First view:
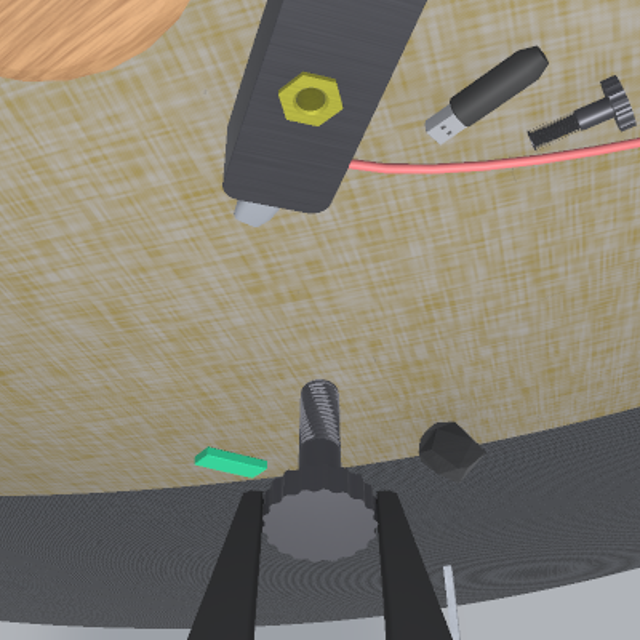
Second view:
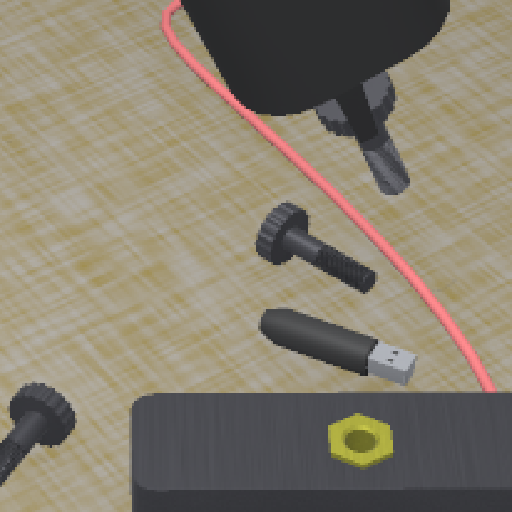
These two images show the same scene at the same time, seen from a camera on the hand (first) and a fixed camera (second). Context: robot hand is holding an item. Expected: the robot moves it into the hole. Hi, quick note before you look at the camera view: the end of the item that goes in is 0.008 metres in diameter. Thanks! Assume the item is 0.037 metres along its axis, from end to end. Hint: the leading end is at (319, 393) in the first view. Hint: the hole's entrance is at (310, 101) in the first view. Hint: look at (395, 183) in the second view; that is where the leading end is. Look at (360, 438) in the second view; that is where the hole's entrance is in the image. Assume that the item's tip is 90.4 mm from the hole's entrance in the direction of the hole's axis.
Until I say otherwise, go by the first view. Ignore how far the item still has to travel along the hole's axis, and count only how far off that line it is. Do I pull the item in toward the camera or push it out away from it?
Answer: Pull it in toward the camera, 3.0 mm.

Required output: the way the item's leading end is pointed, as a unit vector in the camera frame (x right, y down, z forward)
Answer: [0.00, -0.35, 0.94]

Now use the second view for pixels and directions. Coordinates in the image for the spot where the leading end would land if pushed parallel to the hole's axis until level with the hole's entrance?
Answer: (372, 438)

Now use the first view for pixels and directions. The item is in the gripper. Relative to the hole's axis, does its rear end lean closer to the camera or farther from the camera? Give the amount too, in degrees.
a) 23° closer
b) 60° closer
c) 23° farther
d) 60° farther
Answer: a

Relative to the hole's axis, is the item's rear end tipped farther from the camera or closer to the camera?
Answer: closer

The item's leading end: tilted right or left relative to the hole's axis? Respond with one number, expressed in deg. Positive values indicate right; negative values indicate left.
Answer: 1

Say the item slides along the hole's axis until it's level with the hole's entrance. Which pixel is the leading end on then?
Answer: (308, 109)

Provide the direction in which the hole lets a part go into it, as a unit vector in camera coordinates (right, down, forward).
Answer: [-0.04, -0.69, 0.73]

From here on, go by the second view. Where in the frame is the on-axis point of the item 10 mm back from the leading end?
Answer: (383, 159)

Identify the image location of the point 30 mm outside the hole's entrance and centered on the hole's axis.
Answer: (367, 359)

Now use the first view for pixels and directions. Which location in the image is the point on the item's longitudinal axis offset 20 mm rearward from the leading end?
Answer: (319, 460)

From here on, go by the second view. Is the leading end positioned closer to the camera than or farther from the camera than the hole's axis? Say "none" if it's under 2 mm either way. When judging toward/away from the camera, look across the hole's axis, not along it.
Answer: none

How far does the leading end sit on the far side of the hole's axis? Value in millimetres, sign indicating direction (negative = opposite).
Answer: 0.6
